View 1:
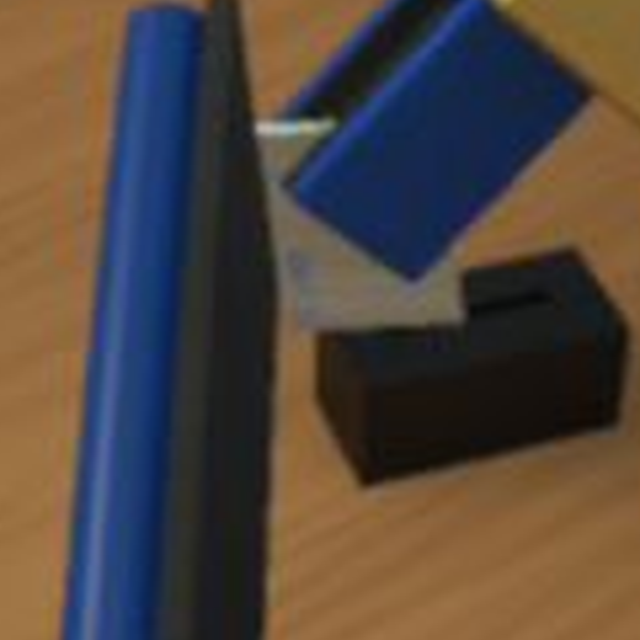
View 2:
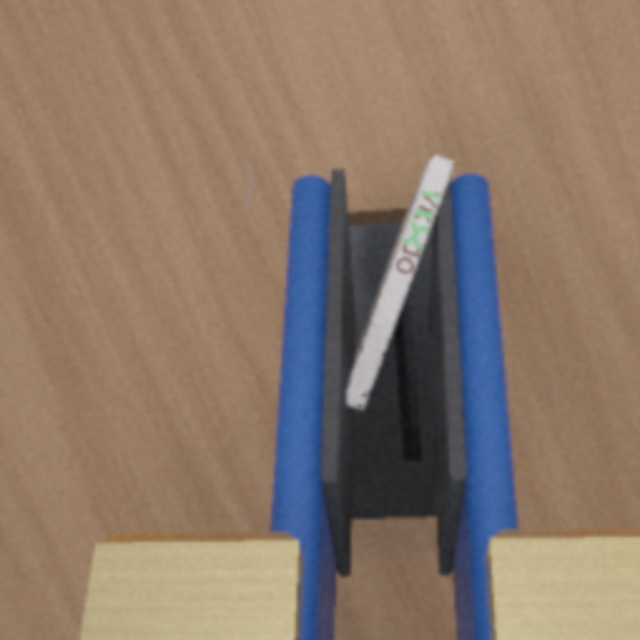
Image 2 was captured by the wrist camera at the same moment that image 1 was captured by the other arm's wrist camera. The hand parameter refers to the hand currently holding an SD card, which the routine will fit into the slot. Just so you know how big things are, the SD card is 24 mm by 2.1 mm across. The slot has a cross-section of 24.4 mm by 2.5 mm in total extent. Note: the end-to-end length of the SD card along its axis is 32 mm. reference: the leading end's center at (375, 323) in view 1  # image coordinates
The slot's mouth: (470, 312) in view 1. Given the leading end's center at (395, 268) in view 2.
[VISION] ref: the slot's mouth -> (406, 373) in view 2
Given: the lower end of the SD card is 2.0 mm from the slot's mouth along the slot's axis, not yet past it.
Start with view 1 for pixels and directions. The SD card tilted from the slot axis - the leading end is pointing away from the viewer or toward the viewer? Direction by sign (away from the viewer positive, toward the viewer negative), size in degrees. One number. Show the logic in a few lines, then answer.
Leading end at (375, 323)
10 mm back along its center line: (366, 263)
If it were straight, that would be at (377, 266)
The difference has a component of 2.8 px away from the viewer
At about 4.71 px/mm, that's 2.8 / 4.71 = 0.6 mm
Its back end leans asin(0.6 / 10) = 3° that way, so its leading end points toward the viewer
Final answer: -3

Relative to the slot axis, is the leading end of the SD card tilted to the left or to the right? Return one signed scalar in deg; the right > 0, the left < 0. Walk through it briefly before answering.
Leading end at (375, 323)
10 mm back along its center line: (366, 263)
If it were straight, that would be at (377, 266)
The difference has a component of 10.7 px to the left
At about 7.49 px/mm, that's 10.7 / 7.49 = 1.4 mm
Its back end leans asin(1.4 / 10) = 8° that way, so its leading end points to the right
Final answer: 8

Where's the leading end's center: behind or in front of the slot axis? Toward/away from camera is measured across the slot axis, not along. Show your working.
View 1: leading end at (375, 323), slot at (470, 312)
View 2: leading end at (395, 268), slot at (406, 373)
Let g be the gap along the axis, d the offset away from view 1's camera, and s the offset to the right in view 1
s ≈ -12.9 mm
In view 1 it looks -2.4 mm out along the axis: 0.76 g + 0.64 d + 0.02 s = -2.4
In view 2 it looks -5.2 mm across the axis (right is positive): 1.0 d - 0.03 s = -5.2
Solving: g = 1.9 mm, d = -5.6 mm
Final answer: In front

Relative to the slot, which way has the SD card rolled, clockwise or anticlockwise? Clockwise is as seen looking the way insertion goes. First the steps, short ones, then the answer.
Across its leading end, its midline runs from (288, 327) to (462, 318)
Matched to the slot, that would run from (292, 348) to (456, 297)
So it's rolled about 24° clockwise
Final answer: Clockwise

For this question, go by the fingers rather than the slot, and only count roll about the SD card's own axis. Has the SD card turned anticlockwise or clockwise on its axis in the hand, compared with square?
Clockwise
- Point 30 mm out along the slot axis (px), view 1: (482, 136)
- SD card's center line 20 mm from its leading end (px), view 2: (396, 277)
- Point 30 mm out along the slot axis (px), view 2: (380, 455)
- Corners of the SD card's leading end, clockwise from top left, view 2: (421, 173), (437, 179), (370, 360), (354, 355)
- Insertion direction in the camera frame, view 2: [0.10, -0.22, 0.97]
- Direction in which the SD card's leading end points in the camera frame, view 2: [0.00, -0.11, 0.99]
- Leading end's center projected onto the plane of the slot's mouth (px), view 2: (397, 265)
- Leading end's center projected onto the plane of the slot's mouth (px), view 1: (375, 333)
